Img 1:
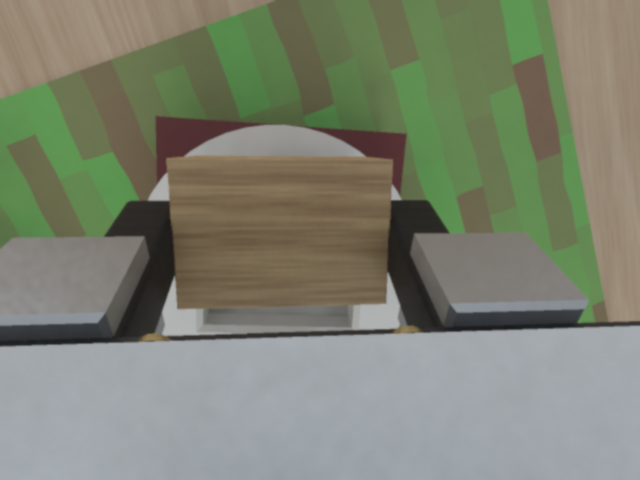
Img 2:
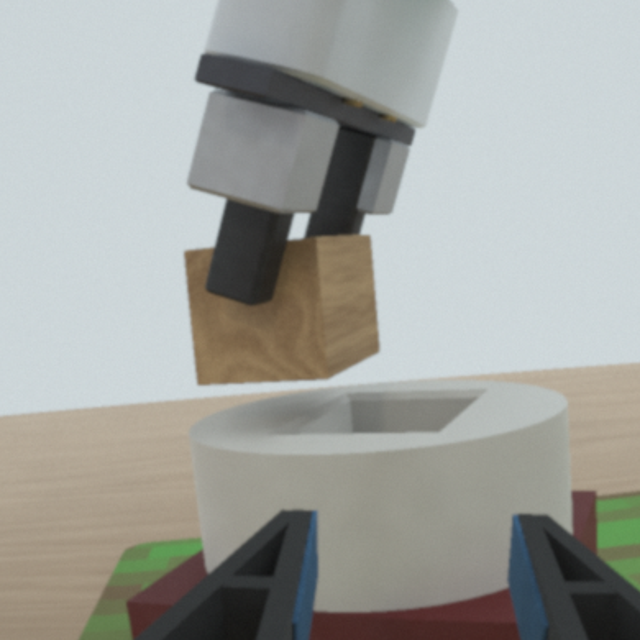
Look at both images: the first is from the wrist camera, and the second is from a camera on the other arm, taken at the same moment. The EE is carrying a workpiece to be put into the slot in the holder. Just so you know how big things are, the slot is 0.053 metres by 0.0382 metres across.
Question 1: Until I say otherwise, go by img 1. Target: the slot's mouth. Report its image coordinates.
(281, 276)
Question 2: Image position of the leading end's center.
(283, 213)
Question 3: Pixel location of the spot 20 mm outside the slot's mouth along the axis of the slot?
(281, 297)
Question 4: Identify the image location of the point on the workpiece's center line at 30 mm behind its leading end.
(283, 233)
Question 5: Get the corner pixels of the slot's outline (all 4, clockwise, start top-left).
(202, 218), (361, 225), (352, 329), (202, 327)
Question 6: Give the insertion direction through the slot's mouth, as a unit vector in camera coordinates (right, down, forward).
[-0.09, -0.22, 0.97]
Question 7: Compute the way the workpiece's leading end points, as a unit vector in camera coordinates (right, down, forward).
[-0.09, -0.22, 0.97]
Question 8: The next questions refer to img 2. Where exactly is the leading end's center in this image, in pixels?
(294, 367)
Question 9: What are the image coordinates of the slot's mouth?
(386, 409)
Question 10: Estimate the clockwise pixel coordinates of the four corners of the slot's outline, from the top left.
(276, 433), (349, 393), (480, 390), (432, 430)
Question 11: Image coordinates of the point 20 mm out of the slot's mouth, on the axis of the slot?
(379, 331)
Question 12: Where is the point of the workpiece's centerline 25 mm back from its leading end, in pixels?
(286, 272)
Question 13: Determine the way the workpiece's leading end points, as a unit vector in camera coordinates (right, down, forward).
[0.08, 0.98, 0.19]
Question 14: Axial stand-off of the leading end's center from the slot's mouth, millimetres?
11.8 mm
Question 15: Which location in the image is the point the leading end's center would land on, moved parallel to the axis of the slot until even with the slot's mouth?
(299, 412)
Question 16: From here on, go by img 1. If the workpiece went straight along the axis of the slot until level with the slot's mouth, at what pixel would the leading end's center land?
(283, 207)
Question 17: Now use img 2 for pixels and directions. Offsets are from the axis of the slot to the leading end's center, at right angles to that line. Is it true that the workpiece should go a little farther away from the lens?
No
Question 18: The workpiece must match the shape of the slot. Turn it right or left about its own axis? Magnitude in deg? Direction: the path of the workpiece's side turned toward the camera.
left, 3°
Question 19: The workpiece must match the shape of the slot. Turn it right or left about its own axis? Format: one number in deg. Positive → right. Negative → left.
-3
